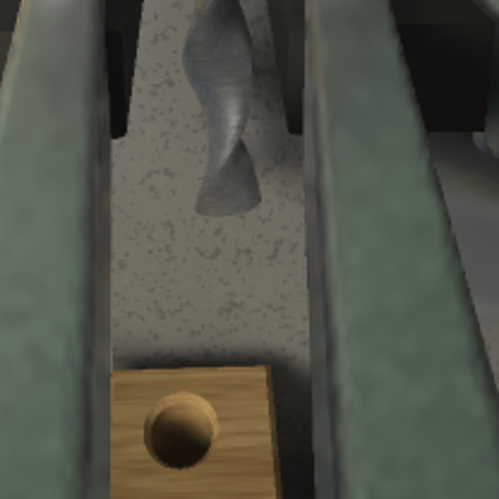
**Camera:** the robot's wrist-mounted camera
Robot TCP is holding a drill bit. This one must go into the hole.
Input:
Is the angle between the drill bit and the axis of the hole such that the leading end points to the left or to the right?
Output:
right
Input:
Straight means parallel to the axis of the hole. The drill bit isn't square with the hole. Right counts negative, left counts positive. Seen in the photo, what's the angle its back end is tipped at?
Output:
2.2°
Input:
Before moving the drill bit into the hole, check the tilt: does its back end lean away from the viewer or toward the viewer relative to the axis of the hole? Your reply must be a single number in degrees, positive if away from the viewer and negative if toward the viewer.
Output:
0.3
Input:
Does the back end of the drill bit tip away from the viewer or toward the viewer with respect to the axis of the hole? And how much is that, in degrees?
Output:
0.3° away
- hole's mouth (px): x=181, y=429
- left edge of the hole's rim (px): x=149, y=431
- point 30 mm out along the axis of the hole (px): x=175, y=310
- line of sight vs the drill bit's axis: 47.6°
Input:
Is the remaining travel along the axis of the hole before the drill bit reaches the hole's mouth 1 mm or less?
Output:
no
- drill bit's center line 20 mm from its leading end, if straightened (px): x=225, y=108
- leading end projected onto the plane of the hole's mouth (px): x=233, y=427
